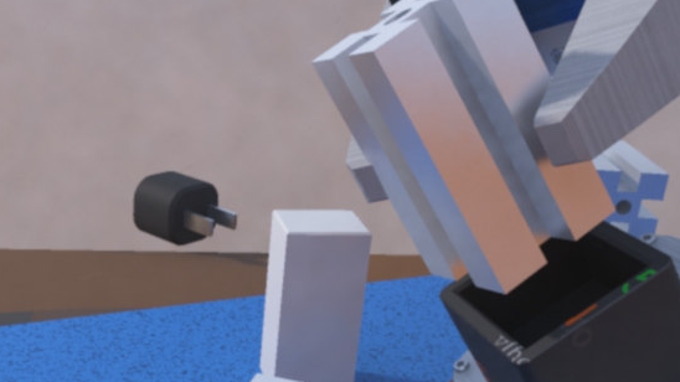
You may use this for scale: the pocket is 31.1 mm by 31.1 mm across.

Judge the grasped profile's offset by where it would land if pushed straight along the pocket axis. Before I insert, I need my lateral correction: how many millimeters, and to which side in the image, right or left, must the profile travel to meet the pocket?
2.1 mm, right
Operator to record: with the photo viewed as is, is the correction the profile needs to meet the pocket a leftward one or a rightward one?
Rightward
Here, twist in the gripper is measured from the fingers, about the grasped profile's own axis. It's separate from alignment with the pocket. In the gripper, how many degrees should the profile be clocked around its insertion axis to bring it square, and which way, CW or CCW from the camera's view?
29° CCW
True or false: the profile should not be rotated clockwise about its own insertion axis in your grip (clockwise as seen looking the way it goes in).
True
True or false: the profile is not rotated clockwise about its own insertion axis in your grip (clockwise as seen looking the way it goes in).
False
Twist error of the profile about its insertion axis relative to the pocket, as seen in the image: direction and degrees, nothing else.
counterclockwise 10°
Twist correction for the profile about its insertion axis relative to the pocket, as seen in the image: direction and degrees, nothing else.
clockwise 10°
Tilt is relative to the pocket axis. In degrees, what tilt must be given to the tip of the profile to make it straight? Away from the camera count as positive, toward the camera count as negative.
+10°
